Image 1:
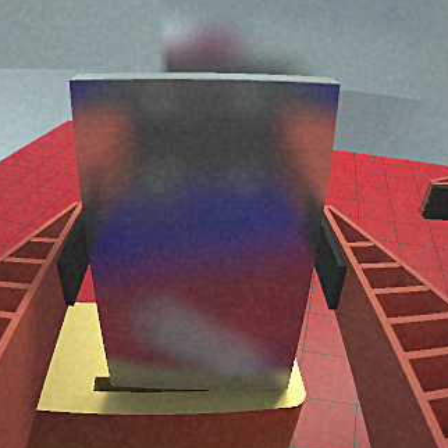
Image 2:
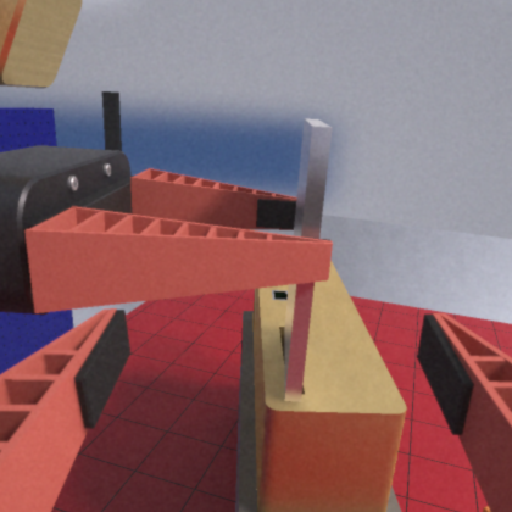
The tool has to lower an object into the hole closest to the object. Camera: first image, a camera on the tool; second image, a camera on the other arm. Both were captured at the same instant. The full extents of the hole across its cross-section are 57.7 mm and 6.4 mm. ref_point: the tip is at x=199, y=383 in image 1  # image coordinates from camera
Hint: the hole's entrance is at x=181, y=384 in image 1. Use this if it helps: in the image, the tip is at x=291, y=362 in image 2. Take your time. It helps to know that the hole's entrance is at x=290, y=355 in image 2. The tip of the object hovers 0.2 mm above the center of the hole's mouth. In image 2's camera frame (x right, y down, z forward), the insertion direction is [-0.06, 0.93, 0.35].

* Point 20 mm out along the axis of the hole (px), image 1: x=180, y=344
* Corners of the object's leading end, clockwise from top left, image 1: x=114, y=372, x=285, y=375, x=287, y=389, x=111, y=386
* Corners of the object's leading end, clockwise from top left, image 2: x=284, y=331, x=296, y=332, x=300, y=402, x=284, y=401
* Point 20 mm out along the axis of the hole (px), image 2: x=294, y=314
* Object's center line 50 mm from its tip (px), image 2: x=302, y=251
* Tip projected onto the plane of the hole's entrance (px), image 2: x=291, y=362
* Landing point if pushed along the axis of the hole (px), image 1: x=199, y=383
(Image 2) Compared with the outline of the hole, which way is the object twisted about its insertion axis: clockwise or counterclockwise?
It's twisted clockwise.
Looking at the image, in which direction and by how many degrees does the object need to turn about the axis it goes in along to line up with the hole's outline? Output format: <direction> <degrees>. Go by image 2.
counterclockwise 4
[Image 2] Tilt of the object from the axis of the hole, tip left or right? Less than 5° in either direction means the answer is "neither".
neither
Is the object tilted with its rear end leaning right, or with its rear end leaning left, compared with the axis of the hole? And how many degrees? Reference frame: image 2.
Right, 1°
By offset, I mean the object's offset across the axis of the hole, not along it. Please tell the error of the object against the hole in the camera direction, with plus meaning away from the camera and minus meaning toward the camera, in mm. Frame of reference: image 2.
-5.8 mm
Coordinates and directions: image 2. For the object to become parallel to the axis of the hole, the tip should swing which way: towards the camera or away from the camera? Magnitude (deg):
0°
